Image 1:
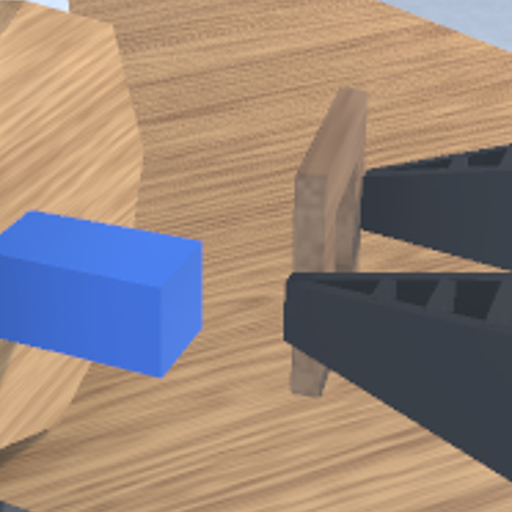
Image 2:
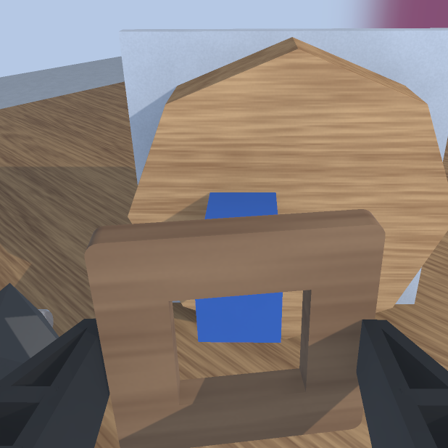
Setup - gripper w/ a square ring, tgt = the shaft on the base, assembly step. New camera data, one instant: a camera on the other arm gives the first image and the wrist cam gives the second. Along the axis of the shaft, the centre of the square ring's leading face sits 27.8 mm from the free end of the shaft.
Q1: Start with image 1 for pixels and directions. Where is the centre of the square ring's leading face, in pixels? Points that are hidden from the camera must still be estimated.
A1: [316, 238]
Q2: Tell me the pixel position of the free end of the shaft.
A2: [182, 309]
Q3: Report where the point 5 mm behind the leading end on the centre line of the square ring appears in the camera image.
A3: [342, 240]
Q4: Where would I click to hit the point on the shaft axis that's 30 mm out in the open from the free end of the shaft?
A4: [317, 338]
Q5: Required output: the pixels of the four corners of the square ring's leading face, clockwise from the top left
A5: [340, 84], [333, 284], [290, 398], [294, 176]
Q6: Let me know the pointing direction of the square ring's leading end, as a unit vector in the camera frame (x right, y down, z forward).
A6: [-0.92, -0.12, 0.37]
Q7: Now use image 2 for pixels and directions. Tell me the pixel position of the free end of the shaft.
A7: [238, 310]
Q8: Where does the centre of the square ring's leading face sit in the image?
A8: [239, 327]
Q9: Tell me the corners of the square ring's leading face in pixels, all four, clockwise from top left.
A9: [90, 225], [374, 207], [351, 404], [125, 428]
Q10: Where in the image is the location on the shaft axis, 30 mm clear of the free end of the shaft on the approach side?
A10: [233, 419]
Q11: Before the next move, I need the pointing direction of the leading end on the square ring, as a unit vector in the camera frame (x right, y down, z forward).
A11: [-0.11, -0.39, 0.92]
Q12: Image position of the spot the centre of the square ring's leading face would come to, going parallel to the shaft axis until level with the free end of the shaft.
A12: [243, 239]
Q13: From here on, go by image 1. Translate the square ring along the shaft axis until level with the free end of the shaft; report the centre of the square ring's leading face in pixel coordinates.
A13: [184, 215]
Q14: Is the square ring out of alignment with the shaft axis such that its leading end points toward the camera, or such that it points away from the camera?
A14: Toward
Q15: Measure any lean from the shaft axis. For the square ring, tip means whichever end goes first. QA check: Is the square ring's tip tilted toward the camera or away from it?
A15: The tip is tilted 5.2° toward the camera.
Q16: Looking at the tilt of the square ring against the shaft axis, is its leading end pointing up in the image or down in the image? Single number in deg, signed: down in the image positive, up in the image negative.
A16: 5.5
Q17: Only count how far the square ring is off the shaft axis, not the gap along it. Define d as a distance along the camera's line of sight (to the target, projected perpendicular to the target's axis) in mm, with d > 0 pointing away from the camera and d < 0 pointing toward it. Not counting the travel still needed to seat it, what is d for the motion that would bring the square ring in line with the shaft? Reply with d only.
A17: 9.9
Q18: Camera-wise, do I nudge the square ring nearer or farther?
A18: farther
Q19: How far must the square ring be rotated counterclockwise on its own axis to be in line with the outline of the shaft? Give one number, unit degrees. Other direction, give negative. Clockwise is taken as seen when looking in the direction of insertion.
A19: -0.3
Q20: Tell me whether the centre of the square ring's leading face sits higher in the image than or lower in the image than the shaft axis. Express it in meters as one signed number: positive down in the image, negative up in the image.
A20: -0.0195
